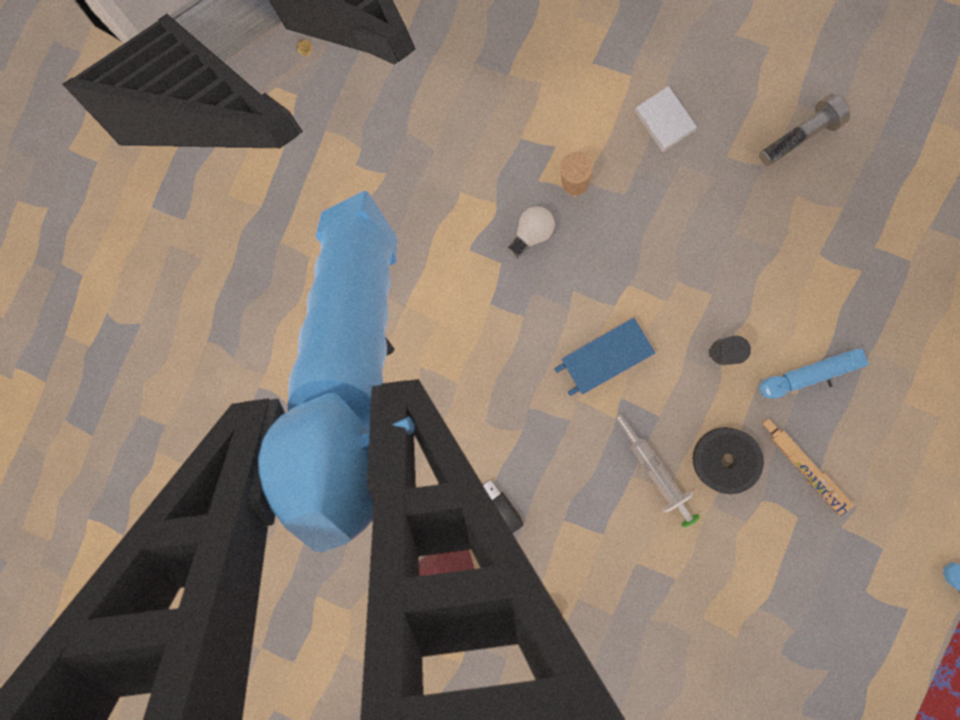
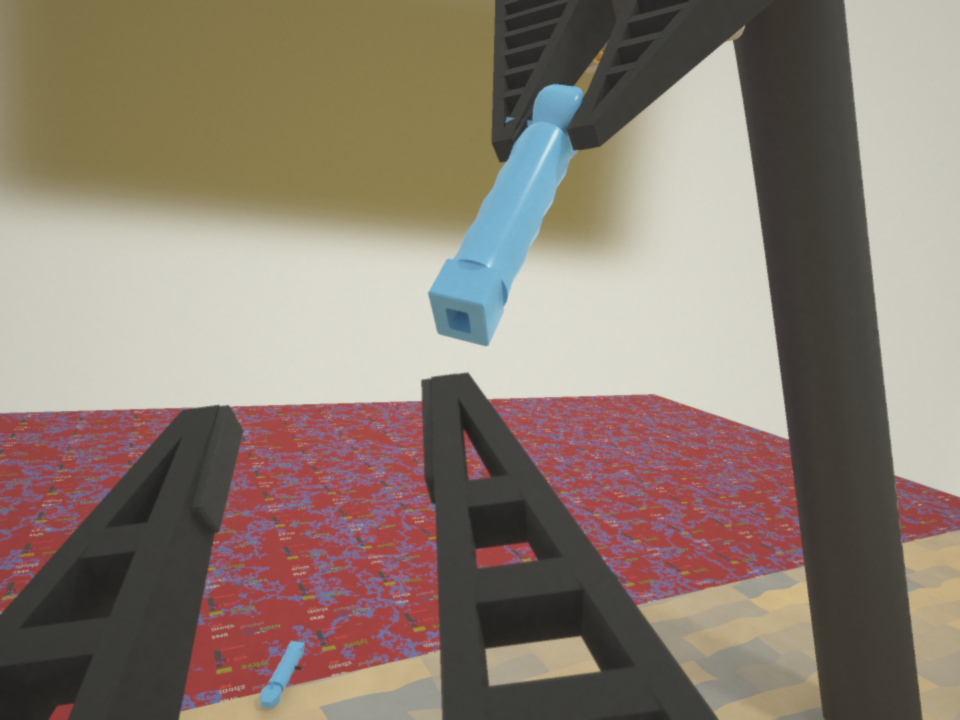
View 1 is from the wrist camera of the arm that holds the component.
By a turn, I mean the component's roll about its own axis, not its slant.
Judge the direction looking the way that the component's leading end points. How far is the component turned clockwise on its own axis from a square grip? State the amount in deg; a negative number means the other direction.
-20

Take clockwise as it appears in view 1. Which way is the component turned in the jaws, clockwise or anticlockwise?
Anticlockwise
